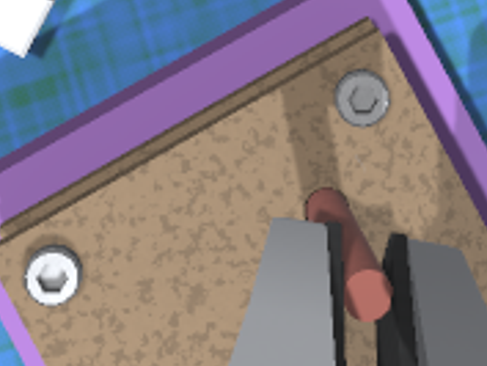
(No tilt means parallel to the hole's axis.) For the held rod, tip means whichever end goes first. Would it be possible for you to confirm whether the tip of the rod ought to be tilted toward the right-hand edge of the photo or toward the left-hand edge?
It ought to be tilted toward the right-hand edge.
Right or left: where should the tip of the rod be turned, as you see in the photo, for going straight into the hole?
right
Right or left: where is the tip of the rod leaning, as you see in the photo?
left
